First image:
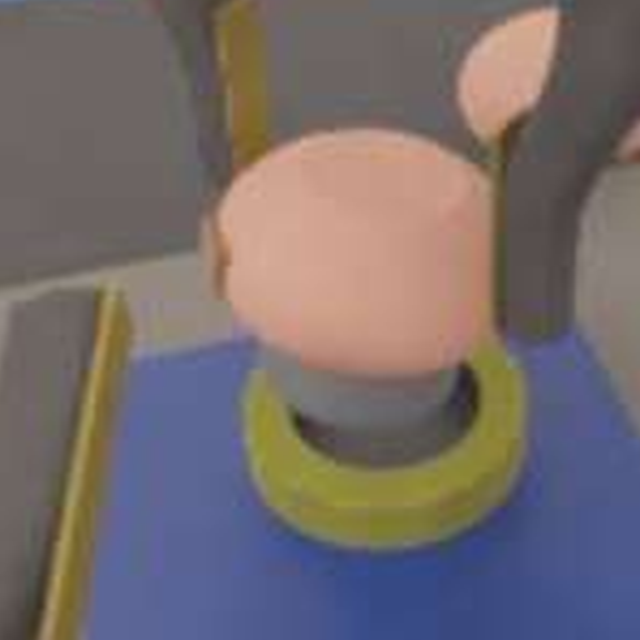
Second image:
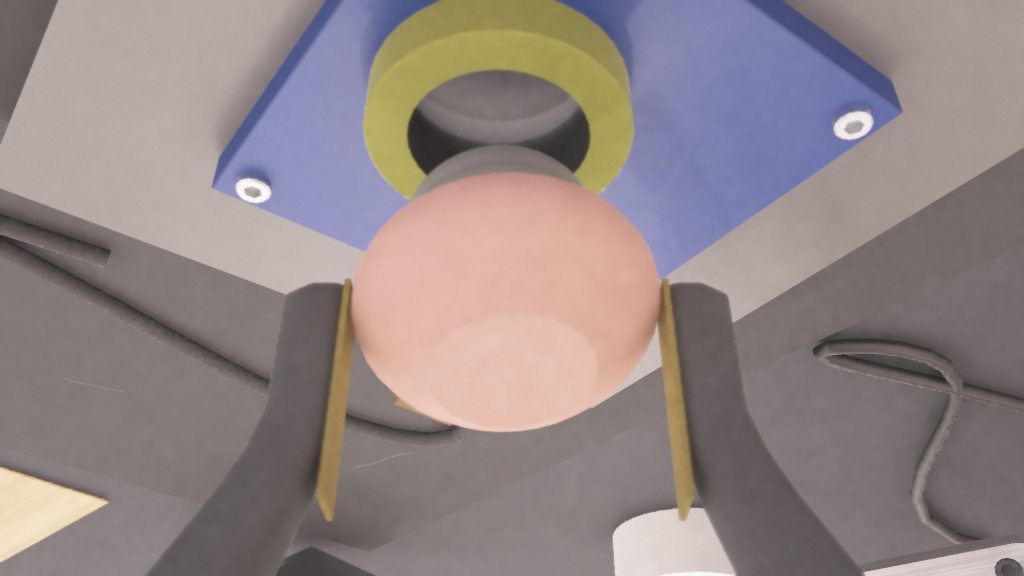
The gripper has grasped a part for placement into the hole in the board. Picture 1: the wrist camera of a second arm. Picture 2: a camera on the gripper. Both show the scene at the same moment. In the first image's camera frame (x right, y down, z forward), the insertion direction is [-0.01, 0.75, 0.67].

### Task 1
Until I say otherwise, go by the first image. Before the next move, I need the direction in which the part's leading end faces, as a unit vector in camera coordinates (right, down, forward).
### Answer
[-0.17, 0.80, 0.57]
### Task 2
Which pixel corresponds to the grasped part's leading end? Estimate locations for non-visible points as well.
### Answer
(356, 367)
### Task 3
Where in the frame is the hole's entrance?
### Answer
(385, 398)
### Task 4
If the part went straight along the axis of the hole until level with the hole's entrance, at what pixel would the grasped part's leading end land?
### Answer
(361, 420)
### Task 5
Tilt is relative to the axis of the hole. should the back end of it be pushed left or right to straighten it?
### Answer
left
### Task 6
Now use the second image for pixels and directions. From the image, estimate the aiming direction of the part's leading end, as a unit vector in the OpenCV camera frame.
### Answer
[-0.07, -0.69, 0.72]
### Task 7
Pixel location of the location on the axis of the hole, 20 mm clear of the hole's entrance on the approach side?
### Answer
(497, 247)
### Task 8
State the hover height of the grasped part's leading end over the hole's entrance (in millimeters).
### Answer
10.2
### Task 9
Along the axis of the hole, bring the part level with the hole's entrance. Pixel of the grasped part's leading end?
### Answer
(499, 165)
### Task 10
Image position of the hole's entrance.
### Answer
(498, 140)
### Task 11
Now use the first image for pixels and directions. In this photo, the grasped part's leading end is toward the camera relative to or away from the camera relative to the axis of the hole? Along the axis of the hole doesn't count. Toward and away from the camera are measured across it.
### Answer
Toward
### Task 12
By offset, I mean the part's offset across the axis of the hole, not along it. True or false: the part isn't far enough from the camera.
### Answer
True
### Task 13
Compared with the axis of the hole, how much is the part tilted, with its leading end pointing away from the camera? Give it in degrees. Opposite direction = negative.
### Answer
-5
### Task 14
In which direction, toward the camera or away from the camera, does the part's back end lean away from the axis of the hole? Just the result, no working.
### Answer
Away
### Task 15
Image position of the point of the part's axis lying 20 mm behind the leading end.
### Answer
(374, 243)
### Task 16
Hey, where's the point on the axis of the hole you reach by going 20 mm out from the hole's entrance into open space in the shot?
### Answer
(378, 290)
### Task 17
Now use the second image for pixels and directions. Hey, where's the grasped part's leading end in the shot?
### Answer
(498, 217)
